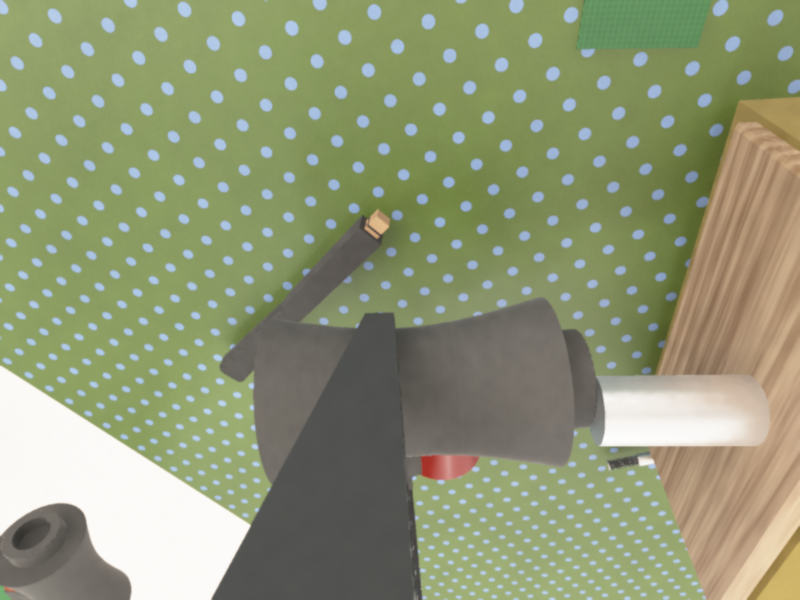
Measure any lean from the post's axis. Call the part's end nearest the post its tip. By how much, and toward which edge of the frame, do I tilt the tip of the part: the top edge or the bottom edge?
4° toward the bottom edge
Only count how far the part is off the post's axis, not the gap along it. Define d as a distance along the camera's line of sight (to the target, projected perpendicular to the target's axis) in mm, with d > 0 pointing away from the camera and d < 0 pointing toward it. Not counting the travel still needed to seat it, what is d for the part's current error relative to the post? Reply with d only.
8.4
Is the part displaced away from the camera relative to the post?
Yes
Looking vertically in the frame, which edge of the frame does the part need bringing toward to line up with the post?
The bottom edge
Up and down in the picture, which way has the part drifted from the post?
Up
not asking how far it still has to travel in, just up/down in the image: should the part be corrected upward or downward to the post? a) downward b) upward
a
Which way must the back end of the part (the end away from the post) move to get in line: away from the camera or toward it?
Away from the camera
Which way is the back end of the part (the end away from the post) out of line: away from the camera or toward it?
Toward it
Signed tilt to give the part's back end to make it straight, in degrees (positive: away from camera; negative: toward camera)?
+4°
